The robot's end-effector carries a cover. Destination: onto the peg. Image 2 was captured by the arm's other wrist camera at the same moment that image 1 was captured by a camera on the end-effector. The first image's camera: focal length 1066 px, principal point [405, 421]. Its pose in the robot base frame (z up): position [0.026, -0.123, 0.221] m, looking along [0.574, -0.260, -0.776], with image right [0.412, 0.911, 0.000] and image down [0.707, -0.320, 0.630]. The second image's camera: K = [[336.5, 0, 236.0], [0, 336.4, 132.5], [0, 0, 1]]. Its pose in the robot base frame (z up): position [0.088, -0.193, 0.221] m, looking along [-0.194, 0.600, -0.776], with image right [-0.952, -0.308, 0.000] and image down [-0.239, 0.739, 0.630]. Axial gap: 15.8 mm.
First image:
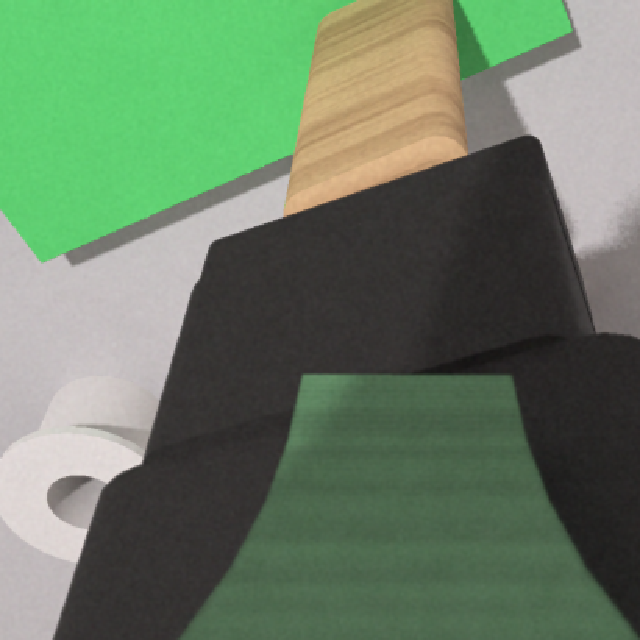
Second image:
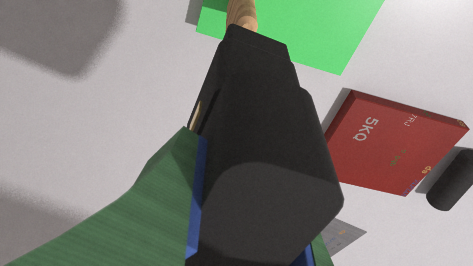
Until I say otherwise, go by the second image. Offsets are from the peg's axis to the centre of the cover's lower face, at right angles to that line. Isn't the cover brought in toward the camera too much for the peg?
No

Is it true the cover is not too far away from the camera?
No

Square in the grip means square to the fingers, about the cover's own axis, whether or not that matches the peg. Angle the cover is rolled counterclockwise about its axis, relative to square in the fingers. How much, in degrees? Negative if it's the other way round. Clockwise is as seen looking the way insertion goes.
+20

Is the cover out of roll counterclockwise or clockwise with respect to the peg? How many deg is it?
clockwise, 4°

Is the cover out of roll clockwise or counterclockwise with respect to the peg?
clockwise

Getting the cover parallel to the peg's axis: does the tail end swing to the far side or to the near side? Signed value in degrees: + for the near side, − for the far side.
0

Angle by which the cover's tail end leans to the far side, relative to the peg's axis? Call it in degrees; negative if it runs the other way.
0

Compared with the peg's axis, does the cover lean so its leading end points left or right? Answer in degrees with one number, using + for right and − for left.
0
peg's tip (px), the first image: [374, 200]
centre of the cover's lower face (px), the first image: [398, 267]
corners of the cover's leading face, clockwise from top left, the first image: [203, 242], [537, 129], [586, 290], [281, 383]
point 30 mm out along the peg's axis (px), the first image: [366, 368]
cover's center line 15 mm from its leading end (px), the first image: [397, 361]
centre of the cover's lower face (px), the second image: [237, 81]
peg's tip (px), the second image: [239, 49]
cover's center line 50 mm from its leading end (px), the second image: [238, 224]
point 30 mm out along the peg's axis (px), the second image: [240, 100]
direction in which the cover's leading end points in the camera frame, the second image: [0.00, -0.63, 0.78]
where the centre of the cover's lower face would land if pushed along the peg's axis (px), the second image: [237, 57]
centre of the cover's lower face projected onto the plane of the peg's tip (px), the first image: [399, 189]
